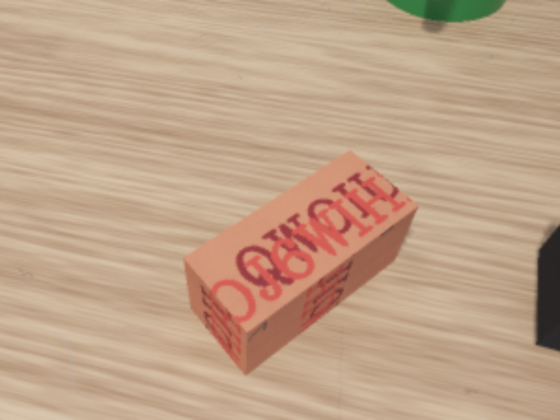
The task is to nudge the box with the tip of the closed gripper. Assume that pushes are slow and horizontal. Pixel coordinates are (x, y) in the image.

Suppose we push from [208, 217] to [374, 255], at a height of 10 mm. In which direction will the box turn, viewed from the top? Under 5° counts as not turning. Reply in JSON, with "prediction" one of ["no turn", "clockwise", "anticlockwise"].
{"prediction": "clockwise"}
